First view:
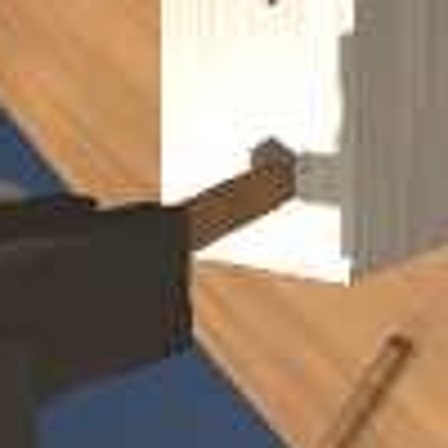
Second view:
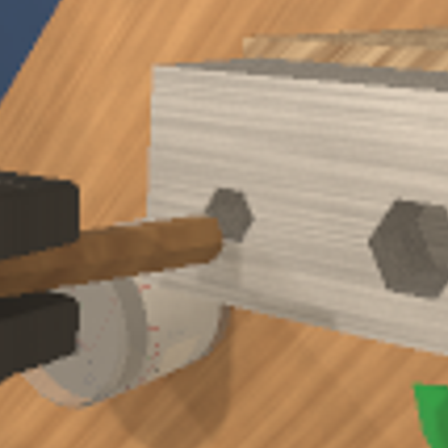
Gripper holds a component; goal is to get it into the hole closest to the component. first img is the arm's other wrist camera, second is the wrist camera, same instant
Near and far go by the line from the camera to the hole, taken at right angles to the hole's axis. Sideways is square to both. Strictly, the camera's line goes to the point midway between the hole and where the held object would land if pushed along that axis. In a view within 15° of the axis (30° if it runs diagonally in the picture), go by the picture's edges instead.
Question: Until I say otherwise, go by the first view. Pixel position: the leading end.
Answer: [277, 182]
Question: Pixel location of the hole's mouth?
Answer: [271, 166]
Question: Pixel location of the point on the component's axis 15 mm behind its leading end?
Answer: [219, 211]
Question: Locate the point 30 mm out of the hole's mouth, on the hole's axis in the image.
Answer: [151, 190]
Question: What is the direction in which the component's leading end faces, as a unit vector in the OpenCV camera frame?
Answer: [0.72, -0.19, 0.67]
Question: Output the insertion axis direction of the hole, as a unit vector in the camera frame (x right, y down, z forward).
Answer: [0.71, -0.01, 0.70]
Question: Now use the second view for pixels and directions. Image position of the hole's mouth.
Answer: [228, 215]
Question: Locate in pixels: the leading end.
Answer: [207, 238]
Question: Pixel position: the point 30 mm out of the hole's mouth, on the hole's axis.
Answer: [118, 246]
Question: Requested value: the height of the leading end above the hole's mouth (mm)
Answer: 3.5 mm
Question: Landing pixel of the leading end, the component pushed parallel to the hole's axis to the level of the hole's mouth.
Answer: [218, 234]
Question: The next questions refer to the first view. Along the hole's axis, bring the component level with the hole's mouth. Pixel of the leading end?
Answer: [289, 179]
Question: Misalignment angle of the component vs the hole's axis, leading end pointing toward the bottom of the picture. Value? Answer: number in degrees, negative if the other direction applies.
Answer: -10
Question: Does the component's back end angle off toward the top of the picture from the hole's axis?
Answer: no
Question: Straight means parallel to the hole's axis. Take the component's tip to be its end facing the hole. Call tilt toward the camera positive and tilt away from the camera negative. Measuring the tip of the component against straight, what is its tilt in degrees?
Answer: +4°
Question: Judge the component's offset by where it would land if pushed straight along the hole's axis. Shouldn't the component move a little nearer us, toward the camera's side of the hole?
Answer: No
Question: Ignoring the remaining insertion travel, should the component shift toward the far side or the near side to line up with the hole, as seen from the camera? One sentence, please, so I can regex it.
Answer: It should shift toward the far side.
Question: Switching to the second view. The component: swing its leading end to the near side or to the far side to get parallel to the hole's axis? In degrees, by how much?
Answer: far side, 9°
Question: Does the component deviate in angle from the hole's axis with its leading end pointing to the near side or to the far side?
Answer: near side
